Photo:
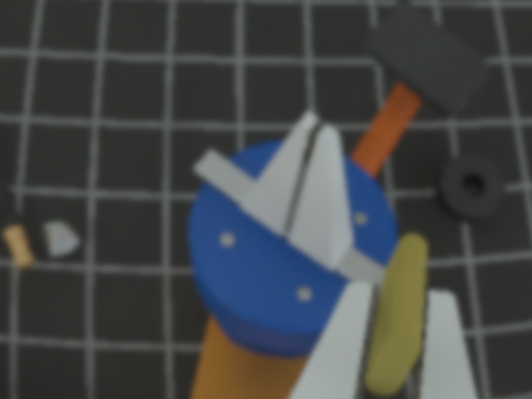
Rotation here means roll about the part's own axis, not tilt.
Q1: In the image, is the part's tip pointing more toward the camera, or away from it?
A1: away

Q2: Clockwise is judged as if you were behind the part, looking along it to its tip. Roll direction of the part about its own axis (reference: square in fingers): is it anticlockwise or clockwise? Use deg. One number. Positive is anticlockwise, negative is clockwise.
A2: -18

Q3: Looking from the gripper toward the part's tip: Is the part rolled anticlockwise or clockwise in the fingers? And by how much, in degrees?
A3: clockwise, 18 degrees

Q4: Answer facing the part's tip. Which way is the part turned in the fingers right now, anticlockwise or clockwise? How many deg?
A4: anticlockwise, 18 degrees

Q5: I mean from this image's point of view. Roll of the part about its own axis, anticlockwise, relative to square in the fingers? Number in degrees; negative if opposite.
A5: -18
